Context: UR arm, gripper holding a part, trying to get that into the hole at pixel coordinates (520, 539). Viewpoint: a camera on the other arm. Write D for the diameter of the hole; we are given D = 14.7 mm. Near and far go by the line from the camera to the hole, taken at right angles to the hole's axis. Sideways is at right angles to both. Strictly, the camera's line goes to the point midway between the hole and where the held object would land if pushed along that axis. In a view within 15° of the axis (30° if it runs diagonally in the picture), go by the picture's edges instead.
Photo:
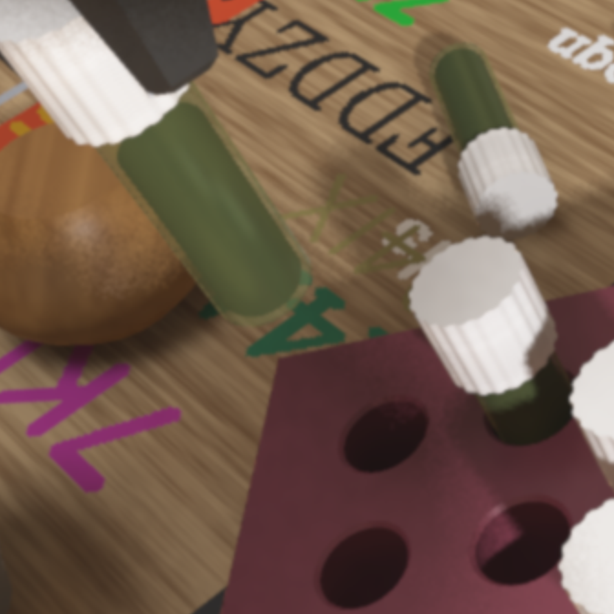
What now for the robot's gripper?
Tilt the part's rear end 4° away from the viewer, pivoting on its tip. Shift the part 10.2 mm to the right and 23.3 mm toward the viewer. Then guide it straight in.
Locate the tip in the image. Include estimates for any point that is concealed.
(267, 289)
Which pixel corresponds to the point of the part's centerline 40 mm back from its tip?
(101, 54)
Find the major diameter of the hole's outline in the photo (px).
101 px
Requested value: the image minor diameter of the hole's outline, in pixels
76 px
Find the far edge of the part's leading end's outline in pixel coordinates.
(252, 264)
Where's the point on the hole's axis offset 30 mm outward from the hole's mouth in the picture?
(439, 408)
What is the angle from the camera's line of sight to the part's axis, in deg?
51°
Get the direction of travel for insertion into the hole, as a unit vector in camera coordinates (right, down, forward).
[0.36, 0.57, 0.74]
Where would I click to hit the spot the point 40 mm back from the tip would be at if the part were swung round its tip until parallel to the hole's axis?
(96, 42)
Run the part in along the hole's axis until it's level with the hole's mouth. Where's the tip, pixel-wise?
(401, 482)
